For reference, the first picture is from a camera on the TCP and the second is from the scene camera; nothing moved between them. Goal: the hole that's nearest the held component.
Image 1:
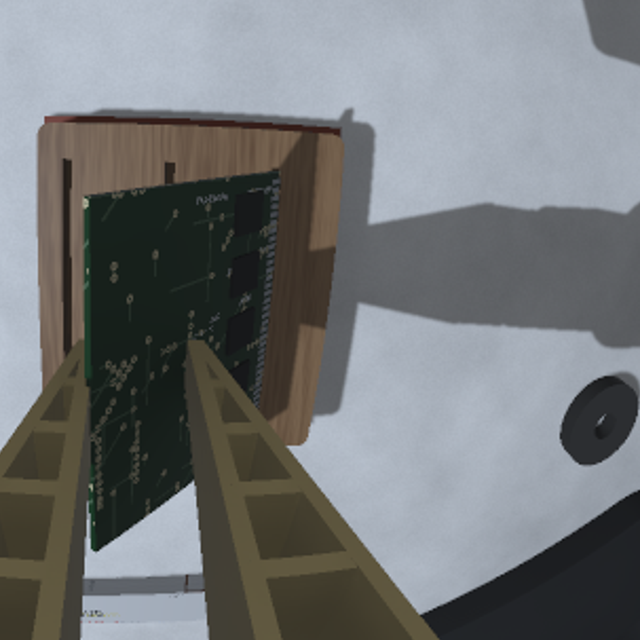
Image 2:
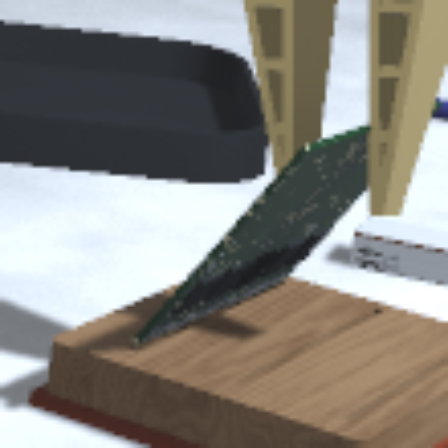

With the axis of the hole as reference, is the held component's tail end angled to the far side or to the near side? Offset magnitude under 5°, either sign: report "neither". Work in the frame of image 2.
Near side
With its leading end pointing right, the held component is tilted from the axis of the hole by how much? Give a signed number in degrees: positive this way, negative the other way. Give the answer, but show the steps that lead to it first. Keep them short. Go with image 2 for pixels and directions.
Leading end at [211, 309]
50 mm back along its center line: [341, 164]
If it were straight, that would be at [237, 103]
The difference has a component of 109.2 px right
At about 4.4 px/mm, that's 109.2 / 4.4 = 24.8 mm
Its tail end leans asin(24.8 / 50) = 30° that way, so its leading end points left
Answer: -30
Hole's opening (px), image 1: [265, 309]
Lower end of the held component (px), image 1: [267, 311]
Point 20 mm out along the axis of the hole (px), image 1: [272, 338]
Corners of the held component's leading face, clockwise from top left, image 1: [274, 176], [280, 177], [256, 426], [251, 424]
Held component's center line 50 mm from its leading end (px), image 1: [139, 379]
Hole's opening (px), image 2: [212, 314]
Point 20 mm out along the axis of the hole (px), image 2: [222, 232]
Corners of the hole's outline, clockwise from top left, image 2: [129, 348], [277, 280], [286, 283], [139, 351]
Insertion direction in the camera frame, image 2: [-0.11, 0.98, 0.16]
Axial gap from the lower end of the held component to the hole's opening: 1.0 mm
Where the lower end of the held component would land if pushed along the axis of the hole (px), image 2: [211, 313]
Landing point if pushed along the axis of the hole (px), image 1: [266, 310]
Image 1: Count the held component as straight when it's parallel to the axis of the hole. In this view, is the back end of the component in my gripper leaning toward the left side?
Yes
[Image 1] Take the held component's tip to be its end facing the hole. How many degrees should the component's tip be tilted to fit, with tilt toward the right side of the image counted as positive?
-32°
